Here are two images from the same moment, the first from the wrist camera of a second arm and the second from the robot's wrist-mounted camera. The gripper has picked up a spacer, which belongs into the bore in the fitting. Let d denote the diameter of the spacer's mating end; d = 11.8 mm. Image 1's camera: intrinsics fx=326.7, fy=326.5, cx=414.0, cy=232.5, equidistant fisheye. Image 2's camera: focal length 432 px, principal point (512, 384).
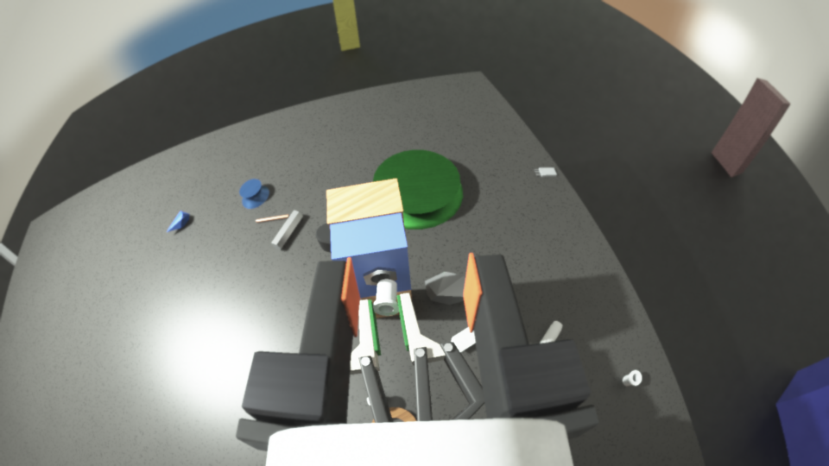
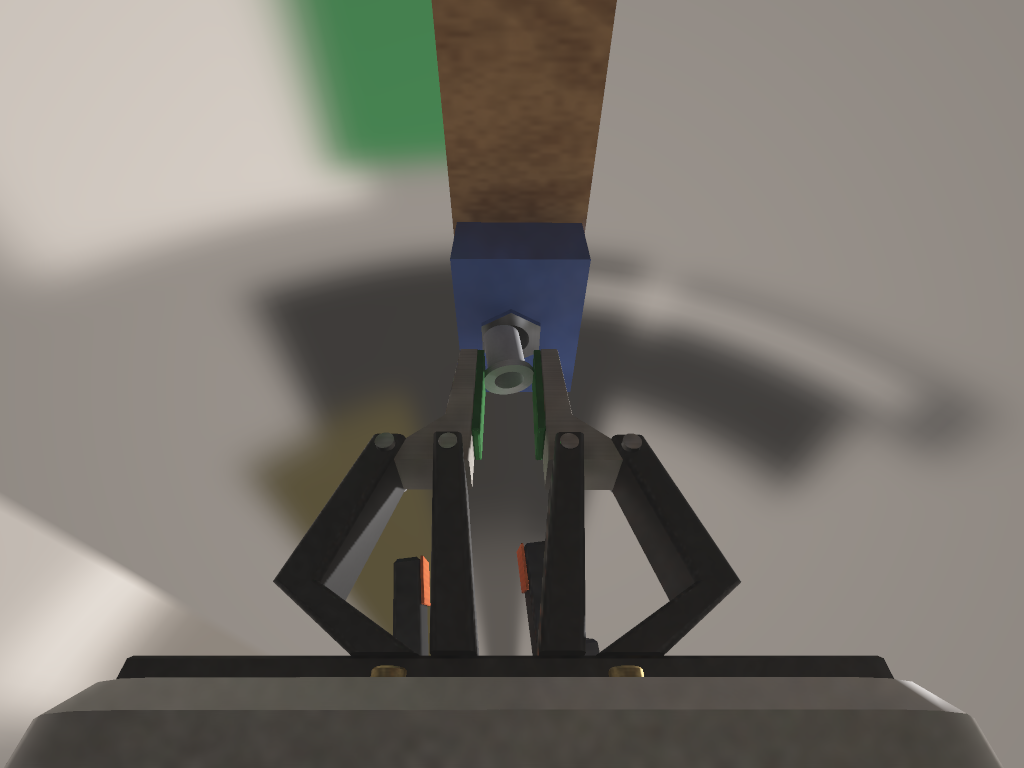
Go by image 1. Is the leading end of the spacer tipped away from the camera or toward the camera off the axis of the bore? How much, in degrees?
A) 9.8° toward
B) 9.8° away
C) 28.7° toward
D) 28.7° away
B
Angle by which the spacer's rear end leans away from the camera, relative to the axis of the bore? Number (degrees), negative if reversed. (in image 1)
-9.8
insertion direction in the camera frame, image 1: [-0.17, -0.82, 0.55]
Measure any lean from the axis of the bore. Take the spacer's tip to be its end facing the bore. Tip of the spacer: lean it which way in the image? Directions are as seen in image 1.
Left
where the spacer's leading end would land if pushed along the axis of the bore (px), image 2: (501, 330)
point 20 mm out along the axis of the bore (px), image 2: (510, 382)
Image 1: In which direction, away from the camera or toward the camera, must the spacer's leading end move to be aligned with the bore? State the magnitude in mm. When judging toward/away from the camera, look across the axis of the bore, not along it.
toward, 4 mm
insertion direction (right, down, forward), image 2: [0.00, -0.72, 0.69]
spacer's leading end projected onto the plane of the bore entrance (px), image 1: (386, 280)
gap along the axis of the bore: 3 mm
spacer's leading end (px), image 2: (501, 336)
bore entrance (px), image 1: (380, 278)
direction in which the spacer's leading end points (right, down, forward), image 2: [-0.16, -0.83, 0.54]
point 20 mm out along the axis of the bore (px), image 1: (385, 308)
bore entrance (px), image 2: (510, 339)
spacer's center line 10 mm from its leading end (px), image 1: (386, 298)
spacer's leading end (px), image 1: (387, 284)
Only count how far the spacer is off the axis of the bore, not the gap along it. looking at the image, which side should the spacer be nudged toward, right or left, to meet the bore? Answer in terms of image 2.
right
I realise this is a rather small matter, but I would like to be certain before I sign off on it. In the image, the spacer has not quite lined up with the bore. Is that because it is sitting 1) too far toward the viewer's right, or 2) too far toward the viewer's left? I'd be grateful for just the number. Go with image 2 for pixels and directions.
2
